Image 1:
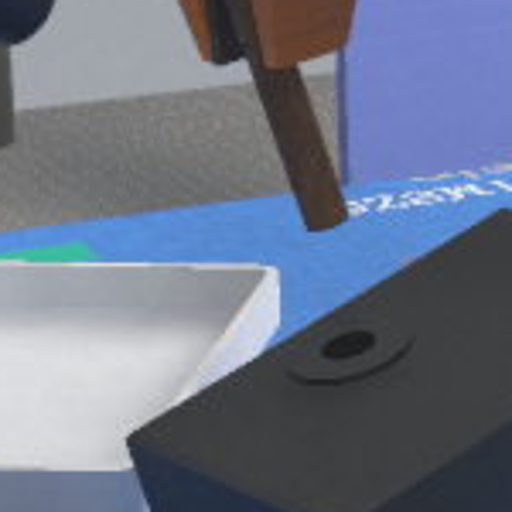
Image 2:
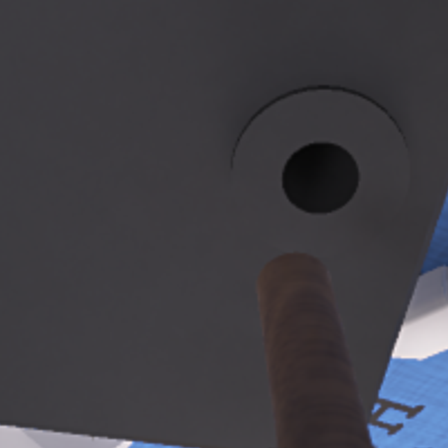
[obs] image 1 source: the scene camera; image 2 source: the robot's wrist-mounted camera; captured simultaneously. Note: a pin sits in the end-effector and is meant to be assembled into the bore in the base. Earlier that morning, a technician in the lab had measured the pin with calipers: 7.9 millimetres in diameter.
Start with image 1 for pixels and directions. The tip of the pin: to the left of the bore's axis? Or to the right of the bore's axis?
Right
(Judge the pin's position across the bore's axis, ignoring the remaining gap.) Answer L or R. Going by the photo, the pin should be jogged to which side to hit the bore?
L
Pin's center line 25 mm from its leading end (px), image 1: (281, 87)
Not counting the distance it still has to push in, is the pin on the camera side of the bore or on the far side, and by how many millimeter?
On the camera side, 3.3 mm.
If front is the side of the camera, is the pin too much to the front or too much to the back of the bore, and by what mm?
Too much to the front, 3.3 mm.
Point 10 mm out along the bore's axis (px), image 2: (325, 217)
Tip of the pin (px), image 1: (327, 221)
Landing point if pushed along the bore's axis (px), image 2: (286, 177)
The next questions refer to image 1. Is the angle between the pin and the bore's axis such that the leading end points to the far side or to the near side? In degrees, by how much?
Near side, 3°
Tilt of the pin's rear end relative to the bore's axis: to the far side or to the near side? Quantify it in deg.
Far side, 3°
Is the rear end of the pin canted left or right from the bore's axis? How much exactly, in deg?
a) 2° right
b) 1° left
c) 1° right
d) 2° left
d
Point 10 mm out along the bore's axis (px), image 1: (333, 295)
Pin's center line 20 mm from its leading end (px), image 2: (317, 410)
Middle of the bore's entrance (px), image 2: (320, 179)
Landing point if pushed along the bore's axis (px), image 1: (365, 349)
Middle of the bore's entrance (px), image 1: (348, 345)
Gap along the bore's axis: 25.1 mm
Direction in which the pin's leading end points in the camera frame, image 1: [0.32, 0.86, 0.41]
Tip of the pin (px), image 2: (293, 285)
